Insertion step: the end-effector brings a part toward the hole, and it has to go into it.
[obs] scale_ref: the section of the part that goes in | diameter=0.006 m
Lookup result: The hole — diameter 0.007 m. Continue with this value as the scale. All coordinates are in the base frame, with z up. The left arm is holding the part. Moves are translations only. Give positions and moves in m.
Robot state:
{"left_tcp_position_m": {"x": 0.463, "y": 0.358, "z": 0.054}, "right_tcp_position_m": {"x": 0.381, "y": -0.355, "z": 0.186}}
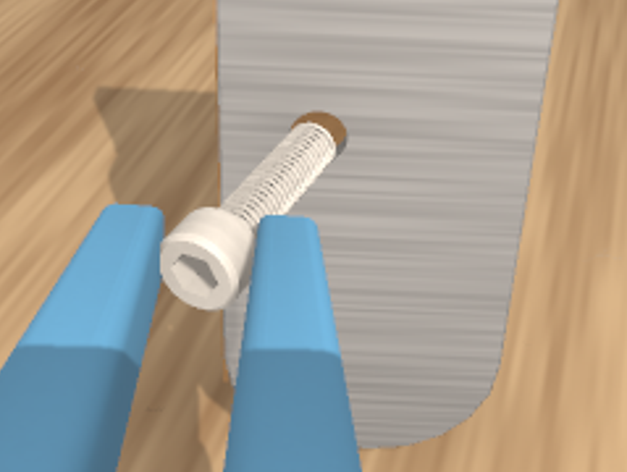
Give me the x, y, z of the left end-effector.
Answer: {"x": 0.463, "y": 0.358, "z": 0.054}
